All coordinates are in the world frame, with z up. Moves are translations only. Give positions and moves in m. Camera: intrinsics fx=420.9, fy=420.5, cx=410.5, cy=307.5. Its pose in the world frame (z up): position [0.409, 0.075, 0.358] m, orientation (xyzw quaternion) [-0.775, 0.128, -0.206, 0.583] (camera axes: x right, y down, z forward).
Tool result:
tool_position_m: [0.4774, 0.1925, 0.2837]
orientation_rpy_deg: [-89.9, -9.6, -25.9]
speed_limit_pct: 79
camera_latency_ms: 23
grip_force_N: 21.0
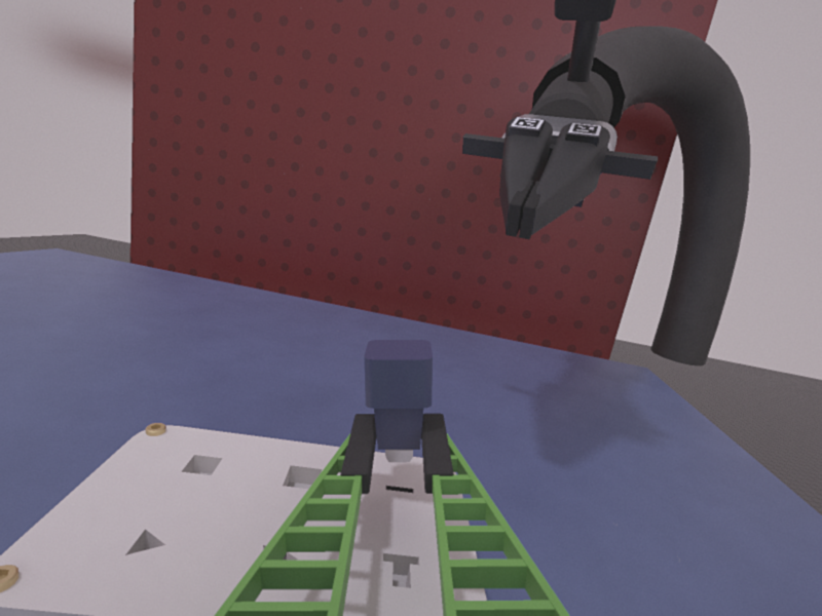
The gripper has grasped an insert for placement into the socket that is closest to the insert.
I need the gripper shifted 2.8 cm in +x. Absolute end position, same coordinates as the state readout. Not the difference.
[0.5054, 0.1925, 0.2837]
